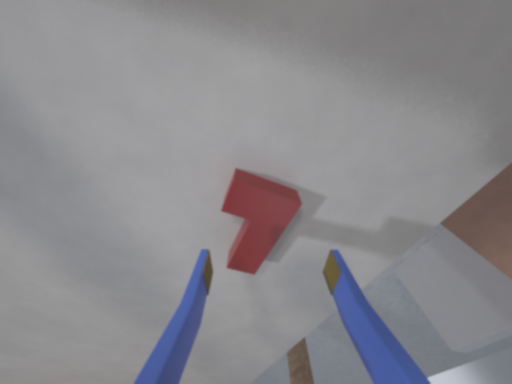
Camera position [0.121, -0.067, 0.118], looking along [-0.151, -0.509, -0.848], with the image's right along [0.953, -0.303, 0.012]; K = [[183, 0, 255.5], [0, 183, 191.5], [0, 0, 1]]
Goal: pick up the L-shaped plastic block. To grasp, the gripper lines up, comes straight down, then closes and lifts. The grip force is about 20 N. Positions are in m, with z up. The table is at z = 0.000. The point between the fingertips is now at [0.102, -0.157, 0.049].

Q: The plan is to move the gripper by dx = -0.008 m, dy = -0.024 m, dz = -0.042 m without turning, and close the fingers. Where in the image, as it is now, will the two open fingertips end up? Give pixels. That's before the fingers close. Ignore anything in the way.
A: [224, 238] and [302, 238]

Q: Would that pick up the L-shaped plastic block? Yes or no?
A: Yes

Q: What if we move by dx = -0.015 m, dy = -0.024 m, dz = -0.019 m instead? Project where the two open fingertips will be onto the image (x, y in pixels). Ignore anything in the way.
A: [211, 263] and [301, 263]

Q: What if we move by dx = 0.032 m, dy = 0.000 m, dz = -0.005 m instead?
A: [264, 242] and [378, 242]

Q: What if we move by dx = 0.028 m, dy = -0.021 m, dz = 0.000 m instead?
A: [267, 272] and [374, 272]

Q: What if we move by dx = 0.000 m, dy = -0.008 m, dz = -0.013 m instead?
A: [220, 252] and [320, 252]

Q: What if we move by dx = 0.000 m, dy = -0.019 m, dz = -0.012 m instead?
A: [226, 263] and [323, 263]
